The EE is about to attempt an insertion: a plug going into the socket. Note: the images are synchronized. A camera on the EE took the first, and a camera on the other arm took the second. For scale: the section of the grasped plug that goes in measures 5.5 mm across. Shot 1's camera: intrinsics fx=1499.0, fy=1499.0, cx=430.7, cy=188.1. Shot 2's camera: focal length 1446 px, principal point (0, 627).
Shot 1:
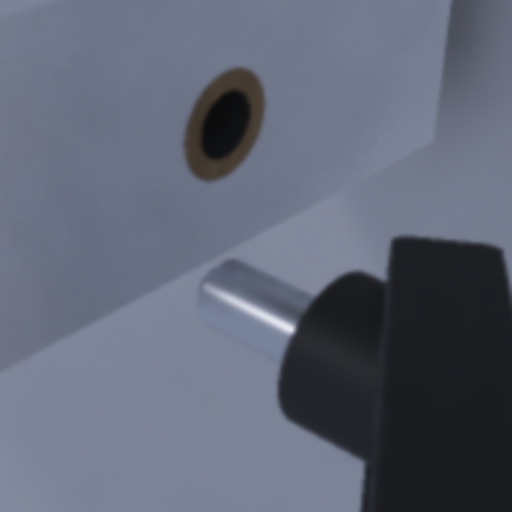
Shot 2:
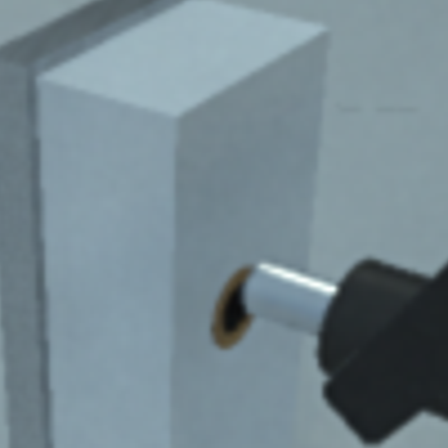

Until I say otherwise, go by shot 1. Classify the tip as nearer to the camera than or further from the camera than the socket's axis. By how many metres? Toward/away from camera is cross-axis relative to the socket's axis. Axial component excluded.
0.0024 m nearer

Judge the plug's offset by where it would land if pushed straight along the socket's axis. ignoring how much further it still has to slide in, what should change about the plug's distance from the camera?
make it farther

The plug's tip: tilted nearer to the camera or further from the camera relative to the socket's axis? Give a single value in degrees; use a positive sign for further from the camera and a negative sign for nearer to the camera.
0

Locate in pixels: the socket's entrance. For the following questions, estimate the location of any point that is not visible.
(225, 124)

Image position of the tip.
(214, 289)

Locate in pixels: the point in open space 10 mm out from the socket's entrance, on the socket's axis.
(325, 168)

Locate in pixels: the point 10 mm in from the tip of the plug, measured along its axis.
(320, 342)

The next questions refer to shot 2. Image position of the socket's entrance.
(236, 308)

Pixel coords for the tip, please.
(254, 285)

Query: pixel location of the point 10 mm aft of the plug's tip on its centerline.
(341, 315)

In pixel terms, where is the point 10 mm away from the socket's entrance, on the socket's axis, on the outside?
(314, 336)

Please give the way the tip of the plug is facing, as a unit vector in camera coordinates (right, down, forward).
[-0.75, -0.41, 0.52]

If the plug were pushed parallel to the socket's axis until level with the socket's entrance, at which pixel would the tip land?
(195, 265)

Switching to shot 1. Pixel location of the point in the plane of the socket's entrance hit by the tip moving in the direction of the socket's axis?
(143, 253)

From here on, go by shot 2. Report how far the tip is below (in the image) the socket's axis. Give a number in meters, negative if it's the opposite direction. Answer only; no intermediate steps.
-0.0028
